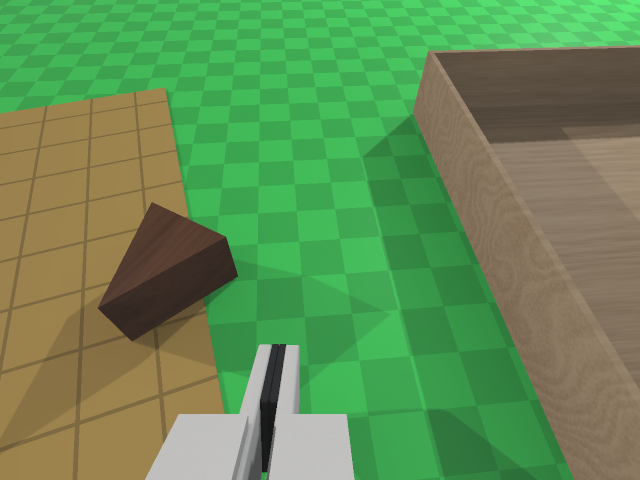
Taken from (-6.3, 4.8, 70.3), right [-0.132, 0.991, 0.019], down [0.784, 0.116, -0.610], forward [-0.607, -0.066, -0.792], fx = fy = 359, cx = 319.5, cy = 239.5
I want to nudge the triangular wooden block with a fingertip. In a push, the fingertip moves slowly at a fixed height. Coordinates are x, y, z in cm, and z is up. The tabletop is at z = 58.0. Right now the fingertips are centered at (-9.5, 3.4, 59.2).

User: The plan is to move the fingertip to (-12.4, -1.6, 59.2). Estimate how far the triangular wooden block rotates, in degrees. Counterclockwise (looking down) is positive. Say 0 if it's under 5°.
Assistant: -37
